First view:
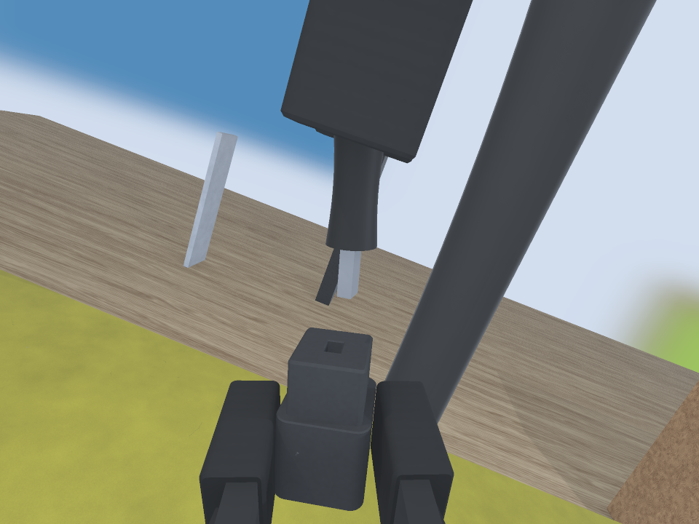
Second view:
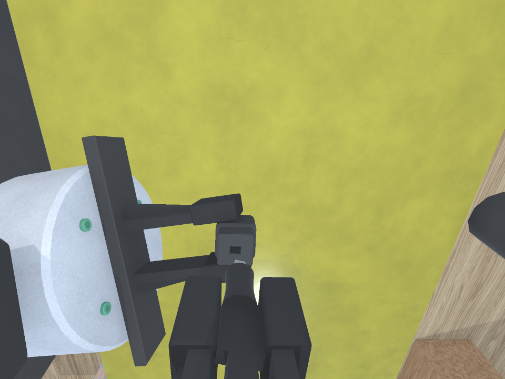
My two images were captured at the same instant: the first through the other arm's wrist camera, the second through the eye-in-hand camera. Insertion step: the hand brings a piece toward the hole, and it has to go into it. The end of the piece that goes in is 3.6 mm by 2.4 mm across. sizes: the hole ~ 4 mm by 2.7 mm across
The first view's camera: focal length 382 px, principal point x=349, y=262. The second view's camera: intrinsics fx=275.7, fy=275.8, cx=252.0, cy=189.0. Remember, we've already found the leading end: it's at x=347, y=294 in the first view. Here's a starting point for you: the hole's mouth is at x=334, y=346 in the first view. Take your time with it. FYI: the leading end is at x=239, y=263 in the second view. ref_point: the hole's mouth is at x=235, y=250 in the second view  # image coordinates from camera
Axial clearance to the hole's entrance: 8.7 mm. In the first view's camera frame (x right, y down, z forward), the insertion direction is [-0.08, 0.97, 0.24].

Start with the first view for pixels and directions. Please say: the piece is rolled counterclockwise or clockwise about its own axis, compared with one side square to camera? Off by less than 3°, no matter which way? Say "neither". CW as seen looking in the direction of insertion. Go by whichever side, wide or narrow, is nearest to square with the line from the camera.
Clockwise
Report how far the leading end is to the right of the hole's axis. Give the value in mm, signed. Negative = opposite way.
1.6
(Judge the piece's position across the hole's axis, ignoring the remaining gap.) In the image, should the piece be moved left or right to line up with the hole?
Left
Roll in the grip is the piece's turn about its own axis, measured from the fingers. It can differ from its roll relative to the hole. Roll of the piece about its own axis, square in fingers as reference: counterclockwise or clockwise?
Clockwise
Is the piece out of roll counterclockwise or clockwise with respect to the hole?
Clockwise
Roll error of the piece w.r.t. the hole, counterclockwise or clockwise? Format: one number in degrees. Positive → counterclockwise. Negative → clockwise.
-11
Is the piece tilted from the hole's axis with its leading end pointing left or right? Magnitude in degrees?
0°
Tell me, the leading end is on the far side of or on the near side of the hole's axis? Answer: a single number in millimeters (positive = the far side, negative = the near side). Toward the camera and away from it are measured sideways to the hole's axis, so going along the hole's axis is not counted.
1.3
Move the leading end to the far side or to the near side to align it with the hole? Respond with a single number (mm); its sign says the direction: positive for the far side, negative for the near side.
-1.3
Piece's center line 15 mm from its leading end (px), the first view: x=354, y=203
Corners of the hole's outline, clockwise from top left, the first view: x=328, y=340, x=343, y=342, x=340, y=353, x=323, y=350
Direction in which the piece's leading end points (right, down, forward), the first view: [-0.08, 0.97, 0.24]
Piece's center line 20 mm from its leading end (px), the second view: x=239, y=294
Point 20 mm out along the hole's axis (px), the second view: x=234, y=274
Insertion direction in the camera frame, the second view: [-0.05, -0.15, 0.99]
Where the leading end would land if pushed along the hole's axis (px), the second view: x=239, y=253
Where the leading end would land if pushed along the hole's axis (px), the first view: x=343, y=343
